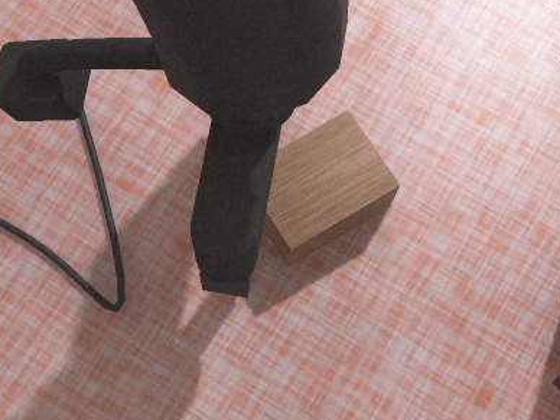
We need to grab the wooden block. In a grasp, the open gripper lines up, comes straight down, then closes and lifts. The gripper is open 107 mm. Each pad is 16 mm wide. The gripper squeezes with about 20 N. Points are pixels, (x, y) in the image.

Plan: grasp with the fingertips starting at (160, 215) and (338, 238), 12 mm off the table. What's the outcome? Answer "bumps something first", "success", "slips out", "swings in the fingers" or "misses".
bumps something first
